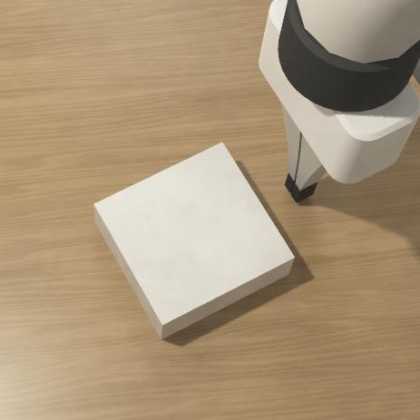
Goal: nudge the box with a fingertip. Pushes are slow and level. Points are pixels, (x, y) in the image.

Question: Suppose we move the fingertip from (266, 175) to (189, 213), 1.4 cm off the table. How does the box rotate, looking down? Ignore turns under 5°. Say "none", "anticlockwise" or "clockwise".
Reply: anticlockwise
